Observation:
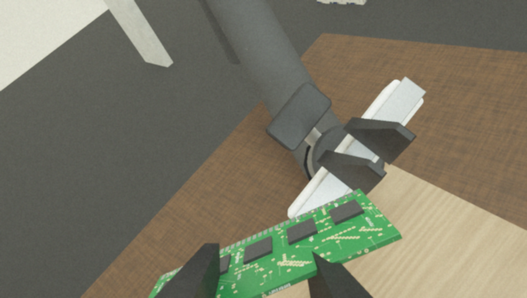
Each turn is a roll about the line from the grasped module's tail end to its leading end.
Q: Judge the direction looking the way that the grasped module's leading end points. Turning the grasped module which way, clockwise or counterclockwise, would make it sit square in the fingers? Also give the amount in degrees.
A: clockwise, 25 deg
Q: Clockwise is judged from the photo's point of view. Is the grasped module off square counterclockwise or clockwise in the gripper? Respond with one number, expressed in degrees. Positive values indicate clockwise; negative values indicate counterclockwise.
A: -25
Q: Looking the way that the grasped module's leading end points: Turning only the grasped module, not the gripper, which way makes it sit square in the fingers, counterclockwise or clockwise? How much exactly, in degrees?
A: clockwise, 25 deg
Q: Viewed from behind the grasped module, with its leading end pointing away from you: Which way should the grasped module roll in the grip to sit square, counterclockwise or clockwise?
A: clockwise
